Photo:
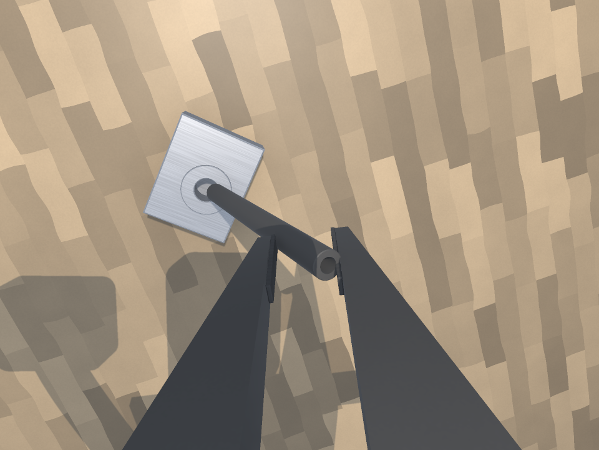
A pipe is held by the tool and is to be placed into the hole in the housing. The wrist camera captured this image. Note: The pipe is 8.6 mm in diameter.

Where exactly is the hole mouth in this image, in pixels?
[206, 190]
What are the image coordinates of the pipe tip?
[215, 192]
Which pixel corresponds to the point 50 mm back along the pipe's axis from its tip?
[252, 216]
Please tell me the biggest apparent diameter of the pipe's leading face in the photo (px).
18 px
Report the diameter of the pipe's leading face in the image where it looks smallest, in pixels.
18 px
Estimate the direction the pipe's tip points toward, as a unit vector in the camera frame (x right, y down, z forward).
[-0.43, -0.23, 0.87]
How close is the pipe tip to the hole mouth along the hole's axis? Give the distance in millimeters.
Hard to tell when looking along the axis: probably 0 to 7 mm. A side view would settle it.
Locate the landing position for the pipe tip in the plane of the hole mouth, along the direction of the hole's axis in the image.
[216, 190]
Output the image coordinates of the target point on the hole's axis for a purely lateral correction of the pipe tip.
[205, 192]
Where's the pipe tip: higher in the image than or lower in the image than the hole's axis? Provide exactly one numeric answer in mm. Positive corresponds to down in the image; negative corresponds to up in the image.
0.3
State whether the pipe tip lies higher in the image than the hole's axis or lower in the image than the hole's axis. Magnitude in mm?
Lower, 0.3 mm
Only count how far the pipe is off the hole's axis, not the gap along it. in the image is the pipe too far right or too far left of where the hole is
too far right
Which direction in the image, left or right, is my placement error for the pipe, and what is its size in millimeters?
Right, 4.5 mm
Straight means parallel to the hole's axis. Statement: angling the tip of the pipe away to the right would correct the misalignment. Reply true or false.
true
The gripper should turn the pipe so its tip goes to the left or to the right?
So the tip goes to the right.
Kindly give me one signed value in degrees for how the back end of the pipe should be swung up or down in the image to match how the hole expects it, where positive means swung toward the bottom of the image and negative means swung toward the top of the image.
+2°
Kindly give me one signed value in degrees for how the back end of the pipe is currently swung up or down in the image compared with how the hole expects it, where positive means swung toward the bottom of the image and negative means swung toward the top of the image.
-2°
